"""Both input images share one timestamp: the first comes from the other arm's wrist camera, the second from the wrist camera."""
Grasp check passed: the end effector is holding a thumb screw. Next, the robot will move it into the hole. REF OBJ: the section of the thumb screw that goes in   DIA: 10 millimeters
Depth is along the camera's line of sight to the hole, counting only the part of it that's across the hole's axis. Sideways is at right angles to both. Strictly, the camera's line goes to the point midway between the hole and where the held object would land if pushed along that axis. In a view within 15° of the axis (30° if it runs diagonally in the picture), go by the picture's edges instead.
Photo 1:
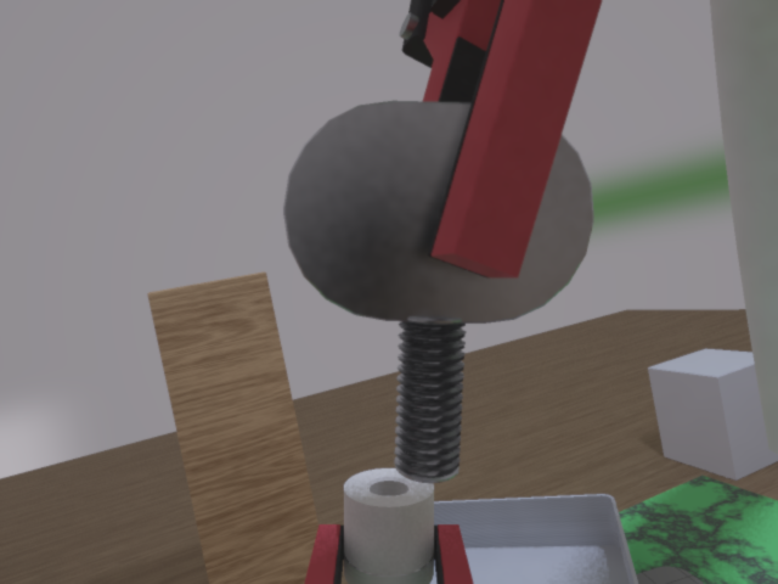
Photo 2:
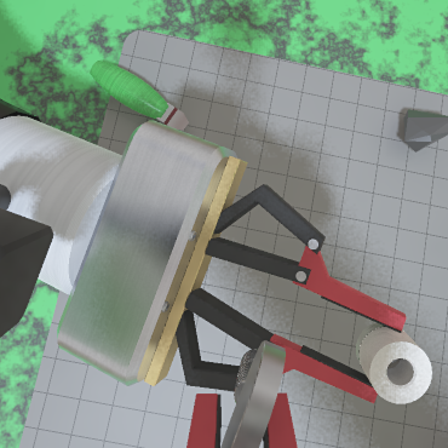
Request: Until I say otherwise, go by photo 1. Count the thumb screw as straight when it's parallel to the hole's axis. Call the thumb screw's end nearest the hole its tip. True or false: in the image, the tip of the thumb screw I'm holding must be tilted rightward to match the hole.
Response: True

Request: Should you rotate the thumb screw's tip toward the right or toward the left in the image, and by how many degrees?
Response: Toward the right, 2°

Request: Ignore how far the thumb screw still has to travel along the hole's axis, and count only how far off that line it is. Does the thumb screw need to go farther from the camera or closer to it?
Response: Farther from the camera, by 61 mm.

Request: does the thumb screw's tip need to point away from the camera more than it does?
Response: no

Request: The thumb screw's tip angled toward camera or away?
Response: away
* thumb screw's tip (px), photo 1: (426, 468)
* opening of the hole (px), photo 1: (389, 485)
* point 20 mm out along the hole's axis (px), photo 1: (388, 414)
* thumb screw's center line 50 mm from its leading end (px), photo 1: (440, 122)
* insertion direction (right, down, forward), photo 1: [0.00, 1.00, 0.03]
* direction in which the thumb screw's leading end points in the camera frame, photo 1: [-0.03, 0.99, 0.12]
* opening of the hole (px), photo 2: (400, 372)
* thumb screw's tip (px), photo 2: (255, 363)
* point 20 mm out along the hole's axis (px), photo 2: (419, 397)
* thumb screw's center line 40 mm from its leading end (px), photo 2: (245, 428)
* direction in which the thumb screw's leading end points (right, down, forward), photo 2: [0.09, 0.00, 1.00]
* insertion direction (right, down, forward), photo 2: [-0.01, 0.00, 1.00]
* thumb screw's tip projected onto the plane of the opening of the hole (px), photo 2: (252, 332)

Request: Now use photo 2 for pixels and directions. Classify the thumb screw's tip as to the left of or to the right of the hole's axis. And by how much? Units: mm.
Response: left, 47 mm

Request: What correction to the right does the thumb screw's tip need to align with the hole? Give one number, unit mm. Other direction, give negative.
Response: 47
